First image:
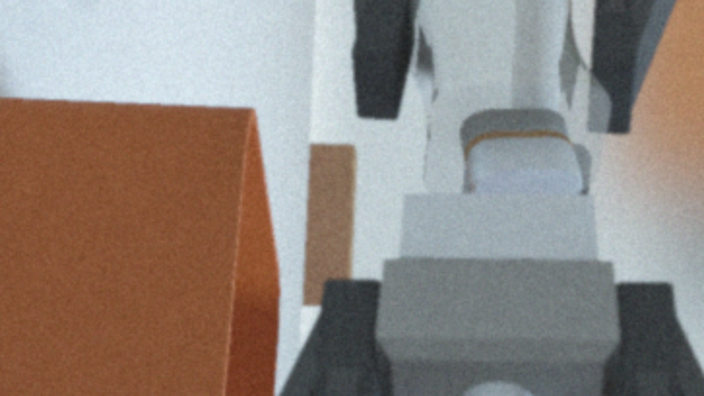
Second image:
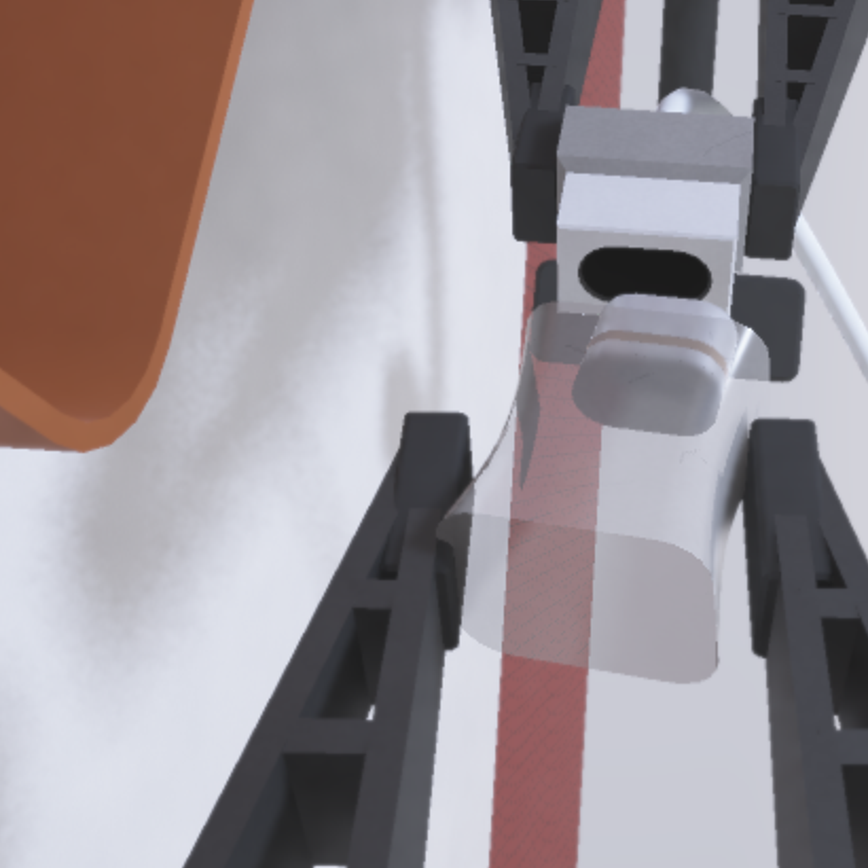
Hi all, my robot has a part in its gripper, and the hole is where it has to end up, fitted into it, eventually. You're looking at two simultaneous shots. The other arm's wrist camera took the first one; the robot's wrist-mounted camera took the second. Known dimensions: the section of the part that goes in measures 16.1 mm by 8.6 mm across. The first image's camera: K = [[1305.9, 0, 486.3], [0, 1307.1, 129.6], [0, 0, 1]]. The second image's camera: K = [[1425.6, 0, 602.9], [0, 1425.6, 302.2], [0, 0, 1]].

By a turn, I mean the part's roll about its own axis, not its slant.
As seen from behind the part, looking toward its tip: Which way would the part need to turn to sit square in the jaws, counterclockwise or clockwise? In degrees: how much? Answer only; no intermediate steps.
6° clockwise
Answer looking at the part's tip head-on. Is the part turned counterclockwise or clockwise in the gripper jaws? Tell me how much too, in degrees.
6° clockwise
